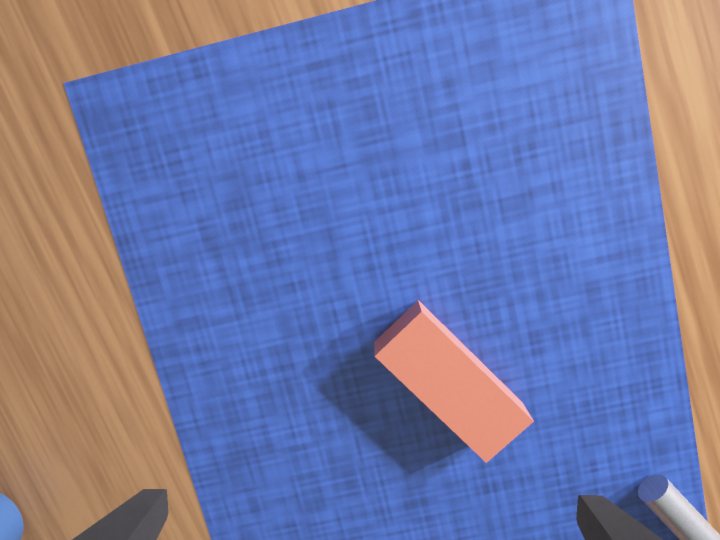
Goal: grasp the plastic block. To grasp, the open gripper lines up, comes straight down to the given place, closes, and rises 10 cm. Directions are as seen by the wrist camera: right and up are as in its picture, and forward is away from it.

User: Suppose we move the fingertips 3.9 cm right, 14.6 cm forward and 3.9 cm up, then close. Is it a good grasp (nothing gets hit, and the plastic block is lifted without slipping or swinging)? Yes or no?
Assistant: No

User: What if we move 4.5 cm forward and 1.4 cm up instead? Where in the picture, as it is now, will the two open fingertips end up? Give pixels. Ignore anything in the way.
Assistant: (213, 402) and (525, 406)

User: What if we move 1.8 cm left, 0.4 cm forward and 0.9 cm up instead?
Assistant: (102, 458) and (498, 463)

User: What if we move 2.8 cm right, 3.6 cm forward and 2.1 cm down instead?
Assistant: (295, 521) and (623, 526)

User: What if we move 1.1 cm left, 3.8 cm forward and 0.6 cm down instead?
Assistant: (171, 473) and (495, 477)

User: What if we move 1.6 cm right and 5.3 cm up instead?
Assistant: (231, 289) and (642, 292)

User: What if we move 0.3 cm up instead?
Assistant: (167, 490) and (577, 496)

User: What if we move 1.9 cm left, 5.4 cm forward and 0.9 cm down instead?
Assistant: (165, 463) and (462, 467)
